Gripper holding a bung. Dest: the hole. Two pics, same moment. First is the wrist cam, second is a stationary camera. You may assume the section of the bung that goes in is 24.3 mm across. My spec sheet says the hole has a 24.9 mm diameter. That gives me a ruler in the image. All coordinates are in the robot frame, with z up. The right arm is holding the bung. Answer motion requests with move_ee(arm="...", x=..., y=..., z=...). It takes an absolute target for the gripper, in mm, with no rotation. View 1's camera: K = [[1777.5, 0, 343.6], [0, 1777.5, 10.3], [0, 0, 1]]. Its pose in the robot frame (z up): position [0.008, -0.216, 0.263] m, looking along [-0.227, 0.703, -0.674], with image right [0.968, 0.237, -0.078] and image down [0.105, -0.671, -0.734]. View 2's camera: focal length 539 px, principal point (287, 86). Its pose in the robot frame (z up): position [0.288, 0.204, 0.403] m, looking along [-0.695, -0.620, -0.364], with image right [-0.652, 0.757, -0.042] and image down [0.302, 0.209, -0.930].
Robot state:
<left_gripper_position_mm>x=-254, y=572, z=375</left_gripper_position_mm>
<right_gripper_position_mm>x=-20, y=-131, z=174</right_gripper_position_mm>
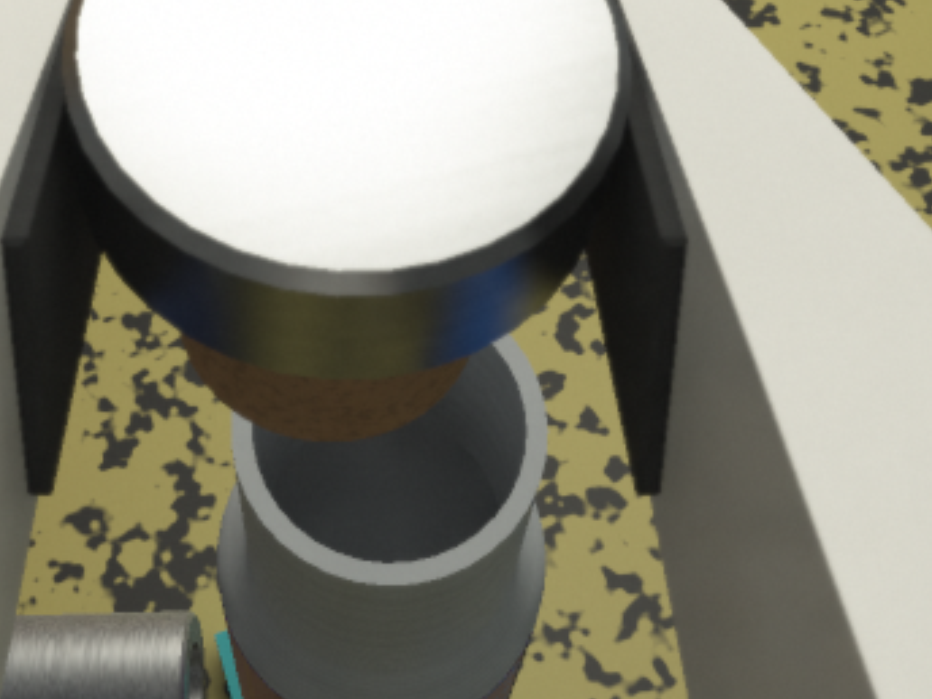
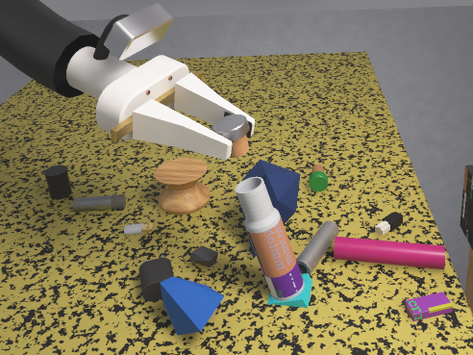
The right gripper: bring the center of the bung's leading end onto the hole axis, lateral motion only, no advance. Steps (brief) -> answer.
Now at x=-20, y=-131, z=174
Move by x=4, y=4, z=0
x: -20 + 4 = -16
y: -131 + 4 = -127
z: 174 + 0 = 174
Answer: move_ee(arm="right", x=-16, y=-127, z=174)
